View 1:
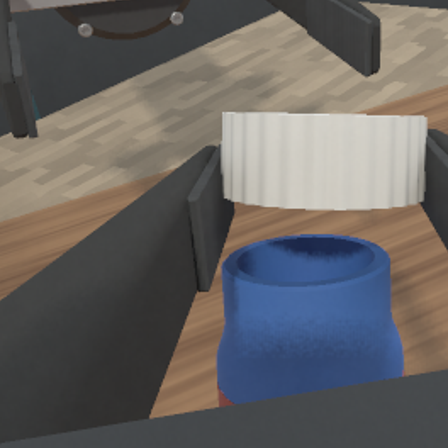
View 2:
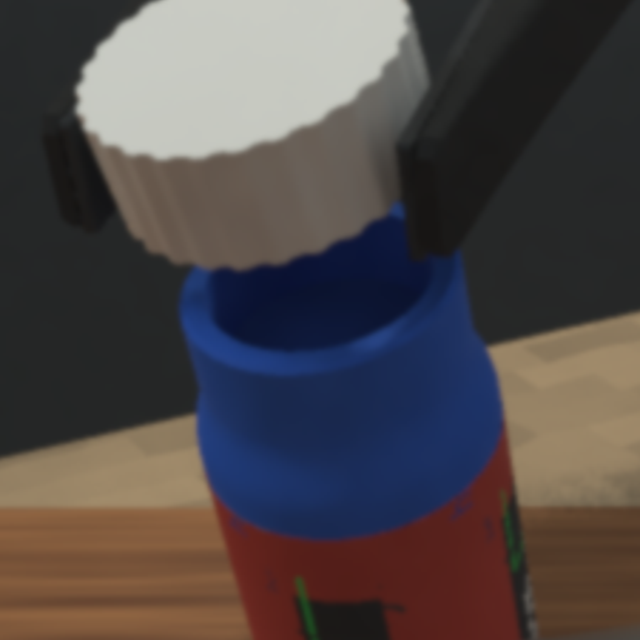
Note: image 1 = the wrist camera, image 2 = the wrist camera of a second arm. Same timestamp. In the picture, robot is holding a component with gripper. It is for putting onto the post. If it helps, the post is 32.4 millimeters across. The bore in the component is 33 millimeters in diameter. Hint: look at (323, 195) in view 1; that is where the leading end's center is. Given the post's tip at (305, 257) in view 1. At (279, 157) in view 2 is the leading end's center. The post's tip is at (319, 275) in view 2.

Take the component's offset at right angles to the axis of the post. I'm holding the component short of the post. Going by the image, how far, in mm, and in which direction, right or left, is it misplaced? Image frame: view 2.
1.4 mm, left

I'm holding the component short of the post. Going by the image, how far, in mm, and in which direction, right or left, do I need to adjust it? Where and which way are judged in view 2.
1.4 mm, right

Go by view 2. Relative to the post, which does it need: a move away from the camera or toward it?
toward

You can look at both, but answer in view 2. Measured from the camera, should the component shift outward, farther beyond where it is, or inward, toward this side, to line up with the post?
Inward

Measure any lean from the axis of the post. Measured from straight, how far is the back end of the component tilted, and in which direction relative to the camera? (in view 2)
4°, toward the camera

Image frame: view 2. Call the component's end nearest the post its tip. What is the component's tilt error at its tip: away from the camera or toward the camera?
The tip is off by 4° away from the camera.

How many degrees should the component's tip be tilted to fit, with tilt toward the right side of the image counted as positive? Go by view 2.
-6°

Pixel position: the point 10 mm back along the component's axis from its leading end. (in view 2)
(253, 85)

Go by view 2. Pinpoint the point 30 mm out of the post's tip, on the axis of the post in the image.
(268, 44)

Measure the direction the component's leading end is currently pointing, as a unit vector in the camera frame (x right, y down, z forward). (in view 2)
[0.24, 0.78, 0.57]

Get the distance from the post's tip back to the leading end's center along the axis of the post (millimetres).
13.1

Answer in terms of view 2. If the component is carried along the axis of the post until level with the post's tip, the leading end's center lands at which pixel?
(300, 251)

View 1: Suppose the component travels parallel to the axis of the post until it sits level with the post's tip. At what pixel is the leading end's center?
(326, 263)

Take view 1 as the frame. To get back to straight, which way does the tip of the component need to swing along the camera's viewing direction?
Away from the camera

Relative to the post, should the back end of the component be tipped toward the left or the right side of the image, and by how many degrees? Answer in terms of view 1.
Toward the left side, 4 degrees

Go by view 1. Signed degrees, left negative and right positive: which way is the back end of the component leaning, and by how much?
+4°
